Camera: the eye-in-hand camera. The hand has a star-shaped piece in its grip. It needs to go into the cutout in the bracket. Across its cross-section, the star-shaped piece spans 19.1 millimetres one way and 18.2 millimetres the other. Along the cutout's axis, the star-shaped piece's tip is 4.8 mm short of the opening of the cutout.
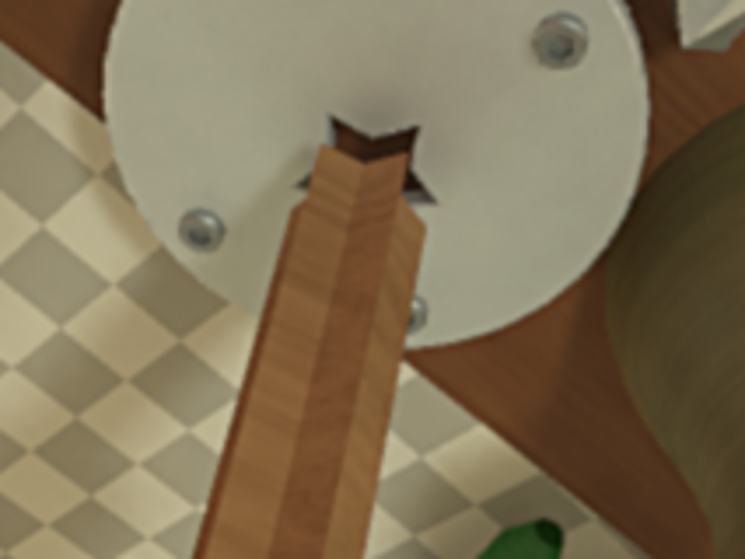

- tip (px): [361, 196]
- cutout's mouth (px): [368, 176]
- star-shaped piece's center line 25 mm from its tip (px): [332, 315]
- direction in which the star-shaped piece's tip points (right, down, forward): [0.19, -0.78, 0.60]
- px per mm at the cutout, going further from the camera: 6.1
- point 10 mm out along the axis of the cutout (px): [357, 219]
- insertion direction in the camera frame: [0.20, -0.78, 0.60]
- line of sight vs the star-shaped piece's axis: 36°
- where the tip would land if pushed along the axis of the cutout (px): [366, 176]
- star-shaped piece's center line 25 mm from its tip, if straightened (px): [331, 314]
